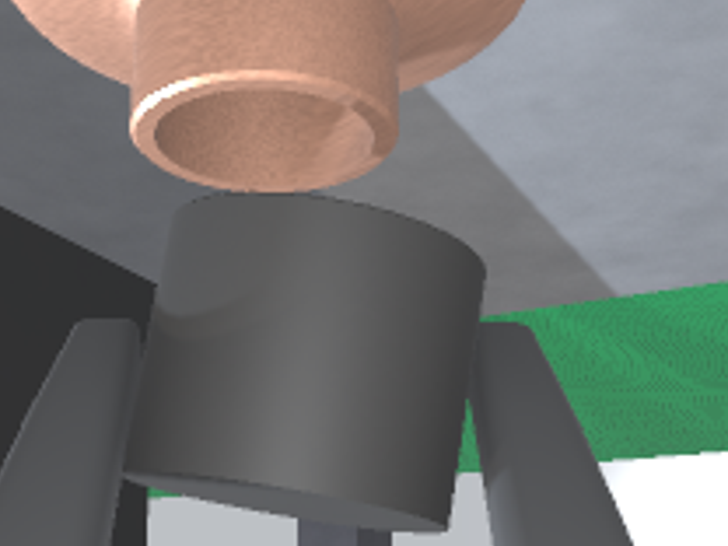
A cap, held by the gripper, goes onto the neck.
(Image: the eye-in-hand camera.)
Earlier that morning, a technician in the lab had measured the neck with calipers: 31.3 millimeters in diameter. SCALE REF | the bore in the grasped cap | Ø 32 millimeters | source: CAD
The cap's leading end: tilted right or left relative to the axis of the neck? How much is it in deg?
right, 9 degrees
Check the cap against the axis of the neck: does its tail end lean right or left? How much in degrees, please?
left, 9 degrees
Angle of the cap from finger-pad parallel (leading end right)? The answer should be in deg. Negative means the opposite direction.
+9
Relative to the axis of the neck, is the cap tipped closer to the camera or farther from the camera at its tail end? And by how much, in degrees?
farther, 4 degrees
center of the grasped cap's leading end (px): [327, 249]
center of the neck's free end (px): [264, 141]
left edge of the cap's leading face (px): [171, 224]
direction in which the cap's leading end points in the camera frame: [0.17, -0.97, 0.17]
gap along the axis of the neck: 14.2 mm
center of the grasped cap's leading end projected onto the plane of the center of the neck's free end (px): [327, 133]
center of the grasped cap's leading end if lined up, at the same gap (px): [262, 256]
